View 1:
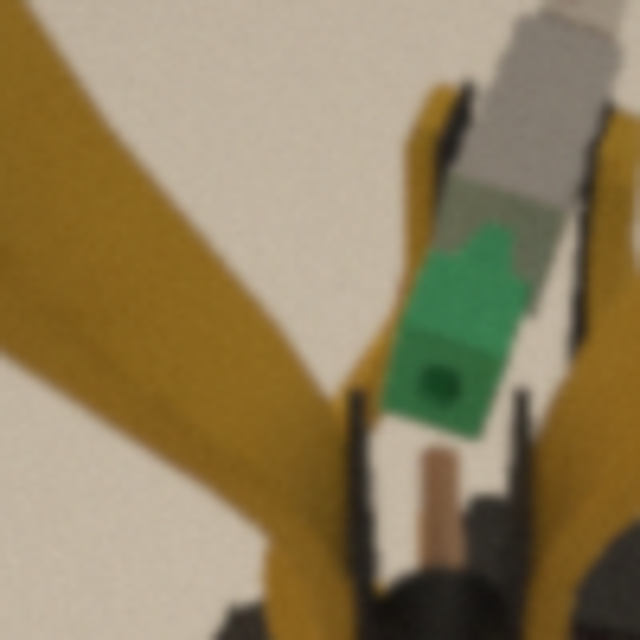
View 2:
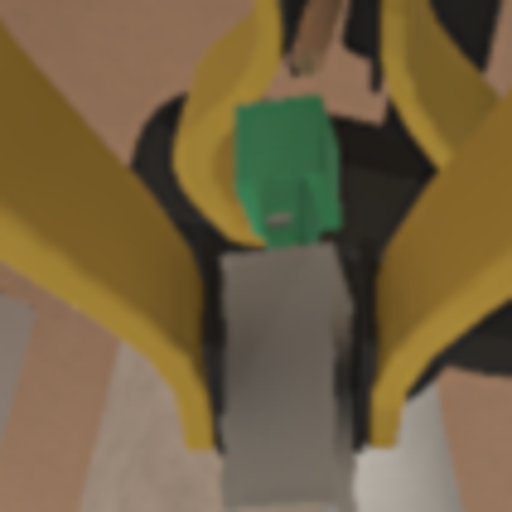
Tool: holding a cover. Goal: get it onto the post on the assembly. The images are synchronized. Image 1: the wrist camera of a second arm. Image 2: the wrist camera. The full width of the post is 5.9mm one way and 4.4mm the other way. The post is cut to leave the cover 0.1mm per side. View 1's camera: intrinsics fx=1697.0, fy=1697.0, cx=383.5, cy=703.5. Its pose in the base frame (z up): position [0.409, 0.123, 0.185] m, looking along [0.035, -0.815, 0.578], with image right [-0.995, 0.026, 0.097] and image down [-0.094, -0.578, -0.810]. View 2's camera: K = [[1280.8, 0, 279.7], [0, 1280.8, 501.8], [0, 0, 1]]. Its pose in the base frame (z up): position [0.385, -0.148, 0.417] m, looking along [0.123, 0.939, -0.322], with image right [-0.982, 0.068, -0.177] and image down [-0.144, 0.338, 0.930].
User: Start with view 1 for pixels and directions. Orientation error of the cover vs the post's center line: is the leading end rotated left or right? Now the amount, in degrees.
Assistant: 15° left
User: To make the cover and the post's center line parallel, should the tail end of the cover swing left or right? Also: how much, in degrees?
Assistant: 15° left
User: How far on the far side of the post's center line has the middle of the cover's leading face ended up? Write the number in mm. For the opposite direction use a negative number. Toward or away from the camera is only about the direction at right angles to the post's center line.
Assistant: 0
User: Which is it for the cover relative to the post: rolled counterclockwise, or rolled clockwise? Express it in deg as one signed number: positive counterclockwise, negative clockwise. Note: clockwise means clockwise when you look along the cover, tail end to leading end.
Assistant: 11
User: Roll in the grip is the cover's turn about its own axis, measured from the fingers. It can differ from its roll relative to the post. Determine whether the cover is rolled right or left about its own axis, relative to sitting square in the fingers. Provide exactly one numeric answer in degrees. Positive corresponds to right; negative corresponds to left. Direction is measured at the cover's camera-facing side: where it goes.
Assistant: 11
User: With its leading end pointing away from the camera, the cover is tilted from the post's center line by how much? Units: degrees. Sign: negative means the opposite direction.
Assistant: -1
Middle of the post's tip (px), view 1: [439, 458]
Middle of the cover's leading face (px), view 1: [439, 386]
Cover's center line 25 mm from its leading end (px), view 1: [497, 239]
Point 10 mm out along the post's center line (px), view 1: [439, 388]
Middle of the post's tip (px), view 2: [306, 66]
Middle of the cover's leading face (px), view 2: [287, 128]
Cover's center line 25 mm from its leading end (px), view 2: [289, 293]
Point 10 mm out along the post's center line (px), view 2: [287, 127]
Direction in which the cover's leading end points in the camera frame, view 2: [-0.01, -0.94, 0.35]
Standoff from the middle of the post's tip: 10 mm
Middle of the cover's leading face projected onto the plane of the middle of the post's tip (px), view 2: [306, 67]
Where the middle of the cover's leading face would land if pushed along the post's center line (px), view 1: [439, 457]
